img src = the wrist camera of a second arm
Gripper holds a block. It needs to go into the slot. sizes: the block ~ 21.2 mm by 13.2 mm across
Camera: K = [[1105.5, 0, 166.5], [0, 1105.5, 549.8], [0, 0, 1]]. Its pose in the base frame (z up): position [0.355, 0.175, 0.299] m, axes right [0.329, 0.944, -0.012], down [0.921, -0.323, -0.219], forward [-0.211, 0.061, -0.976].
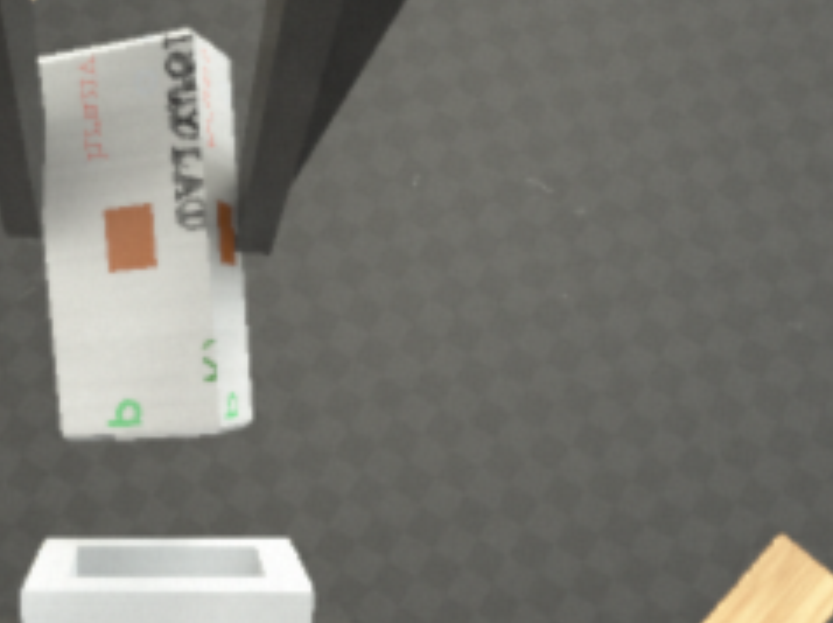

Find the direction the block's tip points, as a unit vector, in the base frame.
[0.90, -0.23, -0.38]
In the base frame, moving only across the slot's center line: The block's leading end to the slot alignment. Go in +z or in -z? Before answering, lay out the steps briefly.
Move right ≈ 1.0 mm, along [0.33, 0.94, -0.02]
Move away from the camera ≈ -10.2 mm, along [-0.42, 0.13, -0.90]
z: 1.0 × -0.02 + -10.2 × -0.9 = 9.2 mm
Answer: +z
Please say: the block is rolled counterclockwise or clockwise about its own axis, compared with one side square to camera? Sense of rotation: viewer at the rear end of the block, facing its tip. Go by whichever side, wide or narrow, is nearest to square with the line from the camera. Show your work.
Across its tip, its midline runs from (90, 437) to (231, 430)
Square to the camera, that would run from (83, 439) to (234, 428)
So it's rolled about 22° clockwise
Answer: clockwise
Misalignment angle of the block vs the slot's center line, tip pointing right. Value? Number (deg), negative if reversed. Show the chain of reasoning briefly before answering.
Tip at (159, 433)
30 mm back along its center line: (140, 194)
If it were straight, that would be at (158, 191)
The difference has a component of 18.7 px left
At about 8.06 px/mm, that's 18.7 / 8.06 = 2.3 mm
Its rear end leans asin(2.3 / 30) = 4° that way, so its tip points right
Answer: 4
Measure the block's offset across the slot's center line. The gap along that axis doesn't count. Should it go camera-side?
Yes.
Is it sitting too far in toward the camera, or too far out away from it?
Too far out away from it
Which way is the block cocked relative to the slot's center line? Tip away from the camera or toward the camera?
toward
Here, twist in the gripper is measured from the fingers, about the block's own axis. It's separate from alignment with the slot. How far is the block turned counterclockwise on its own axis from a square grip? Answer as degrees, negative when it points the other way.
-21
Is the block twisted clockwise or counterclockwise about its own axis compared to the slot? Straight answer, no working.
clockwise
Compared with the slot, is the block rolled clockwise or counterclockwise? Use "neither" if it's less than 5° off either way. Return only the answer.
clockwise
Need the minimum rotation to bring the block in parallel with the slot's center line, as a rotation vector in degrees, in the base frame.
[0, 5, -4]
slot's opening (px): (167, 561)
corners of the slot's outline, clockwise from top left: (77, 546), (256, 546), (267, 577), (66, 577)
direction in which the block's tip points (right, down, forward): [0.08, 0.98, 0.16]
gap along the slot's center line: 14.4 mm
